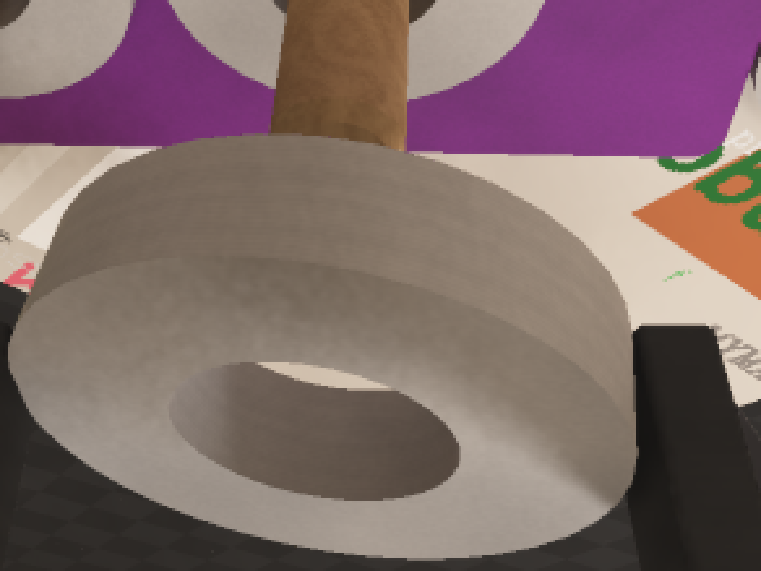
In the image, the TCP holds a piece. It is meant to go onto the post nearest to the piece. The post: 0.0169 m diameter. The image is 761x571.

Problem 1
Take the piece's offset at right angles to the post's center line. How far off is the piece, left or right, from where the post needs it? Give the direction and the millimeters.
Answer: 1.3 mm right
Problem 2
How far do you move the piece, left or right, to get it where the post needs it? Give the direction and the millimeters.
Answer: 1.3 mm left
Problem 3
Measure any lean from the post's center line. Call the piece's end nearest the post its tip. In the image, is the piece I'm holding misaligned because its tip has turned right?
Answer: Yes
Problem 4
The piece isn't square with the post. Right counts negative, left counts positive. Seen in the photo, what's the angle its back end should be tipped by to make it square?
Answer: -6°
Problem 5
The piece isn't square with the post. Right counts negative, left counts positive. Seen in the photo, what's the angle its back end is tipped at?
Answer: 6°
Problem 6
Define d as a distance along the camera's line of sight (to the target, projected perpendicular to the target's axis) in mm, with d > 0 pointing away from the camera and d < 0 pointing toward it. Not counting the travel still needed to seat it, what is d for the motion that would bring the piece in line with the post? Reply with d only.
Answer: 5.7
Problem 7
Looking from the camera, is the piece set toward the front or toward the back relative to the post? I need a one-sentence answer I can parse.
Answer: It is set toward the front.
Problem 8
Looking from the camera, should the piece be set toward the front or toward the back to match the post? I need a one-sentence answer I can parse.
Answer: It should be set toward the back.
